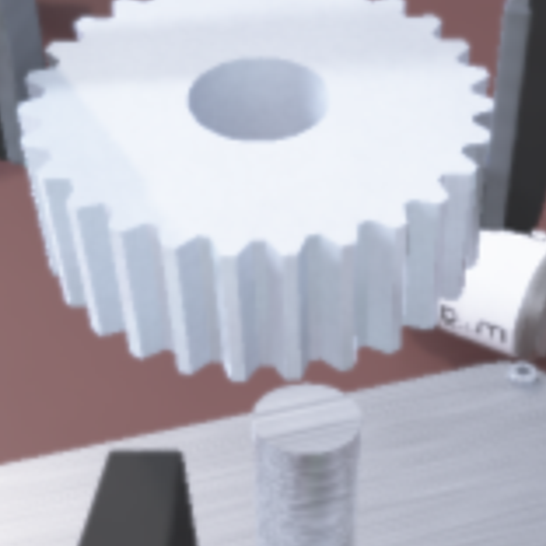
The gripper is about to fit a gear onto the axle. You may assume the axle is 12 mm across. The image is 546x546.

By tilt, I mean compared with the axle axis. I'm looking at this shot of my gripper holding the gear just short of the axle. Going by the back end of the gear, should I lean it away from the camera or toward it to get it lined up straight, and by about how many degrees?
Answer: Away from the camera, 8°
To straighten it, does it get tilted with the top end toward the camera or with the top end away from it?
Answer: Top away
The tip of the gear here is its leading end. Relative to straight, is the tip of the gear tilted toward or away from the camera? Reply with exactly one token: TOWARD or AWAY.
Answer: AWAY
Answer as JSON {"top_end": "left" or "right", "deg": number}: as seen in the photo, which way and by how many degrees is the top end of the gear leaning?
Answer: {"top_end": "left", "deg": 2}
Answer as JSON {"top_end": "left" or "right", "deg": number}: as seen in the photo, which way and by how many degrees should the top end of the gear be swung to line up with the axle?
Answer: {"top_end": "right", "deg": 2}
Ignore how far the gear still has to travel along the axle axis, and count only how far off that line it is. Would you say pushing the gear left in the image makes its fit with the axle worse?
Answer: Yes
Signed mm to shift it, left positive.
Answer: -4.2 mm
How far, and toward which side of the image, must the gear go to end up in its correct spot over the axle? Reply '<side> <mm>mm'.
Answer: right 4.2mm
